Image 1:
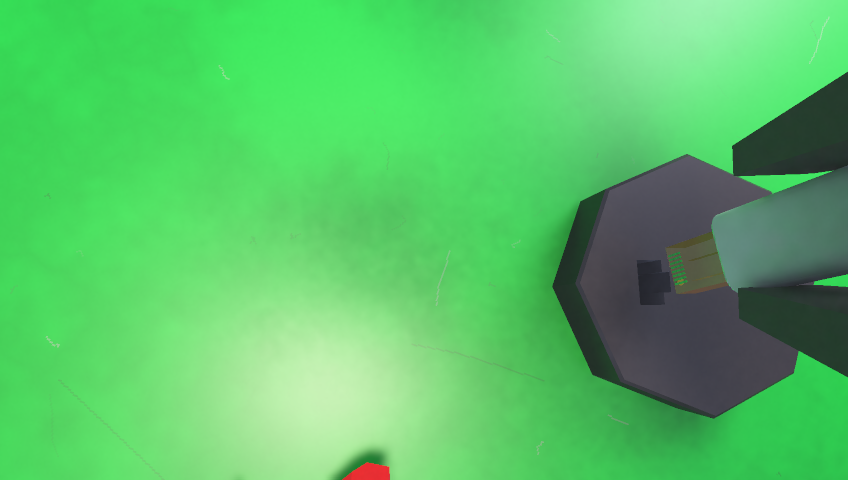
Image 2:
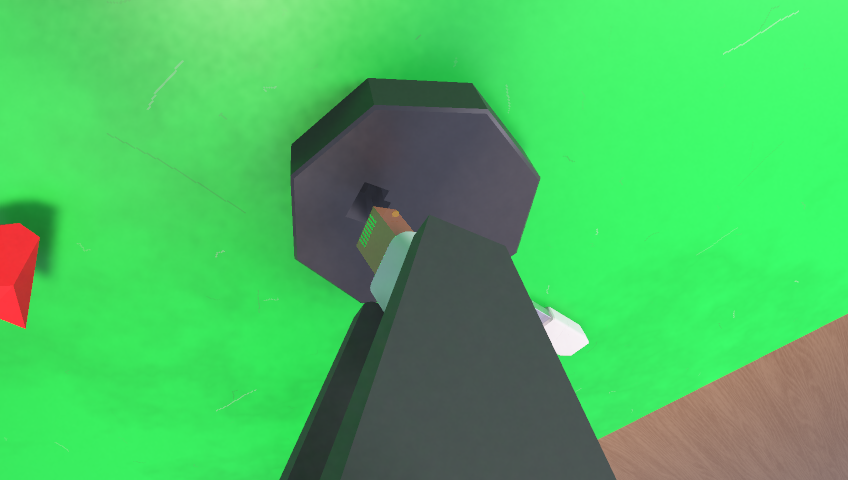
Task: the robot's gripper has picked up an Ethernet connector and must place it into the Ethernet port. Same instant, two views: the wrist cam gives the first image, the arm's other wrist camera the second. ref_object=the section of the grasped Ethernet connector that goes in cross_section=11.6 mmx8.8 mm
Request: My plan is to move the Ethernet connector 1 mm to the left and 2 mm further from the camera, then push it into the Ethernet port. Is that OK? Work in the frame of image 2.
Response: Not yet. Swing the Ethernet connector's tail end 18 degrees to the left, pivoting on its tip. Twist it 2 degrees clockwise, as seen from its tail end. Then make that move, and guide it straight in.
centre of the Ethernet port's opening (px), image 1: (650, 282)
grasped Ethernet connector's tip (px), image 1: (679, 270)
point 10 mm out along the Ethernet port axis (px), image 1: (674, 279)
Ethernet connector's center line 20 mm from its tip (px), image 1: (757, 247)
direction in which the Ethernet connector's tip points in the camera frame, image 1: [-0.40, 0.30, 0.87]
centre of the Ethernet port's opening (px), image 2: (367, 203)
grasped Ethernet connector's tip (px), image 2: (375, 227)
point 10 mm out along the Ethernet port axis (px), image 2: (370, 227)
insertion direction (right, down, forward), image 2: [-0.18, -0.64, 0.74]
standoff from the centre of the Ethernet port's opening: 12 mm
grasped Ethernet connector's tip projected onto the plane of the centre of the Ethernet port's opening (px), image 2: (370, 198)
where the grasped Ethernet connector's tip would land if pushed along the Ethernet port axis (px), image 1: (650, 274)
